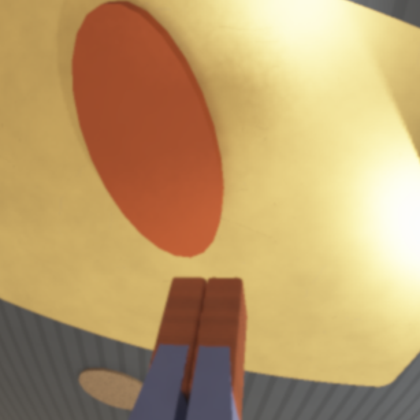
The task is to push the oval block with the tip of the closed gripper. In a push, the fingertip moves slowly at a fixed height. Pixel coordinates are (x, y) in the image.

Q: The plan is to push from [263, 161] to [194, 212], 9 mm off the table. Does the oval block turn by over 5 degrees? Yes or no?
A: Yes
